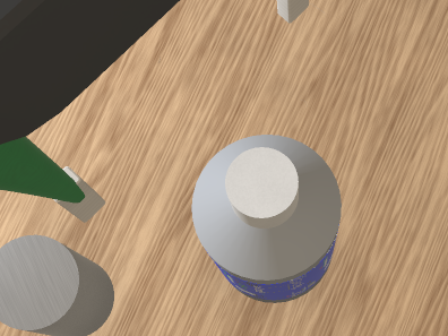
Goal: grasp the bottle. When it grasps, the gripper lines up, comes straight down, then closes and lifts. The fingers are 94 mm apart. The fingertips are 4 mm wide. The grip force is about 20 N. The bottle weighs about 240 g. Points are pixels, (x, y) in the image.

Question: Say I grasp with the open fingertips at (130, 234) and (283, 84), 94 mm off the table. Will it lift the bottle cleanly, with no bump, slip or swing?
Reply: No.
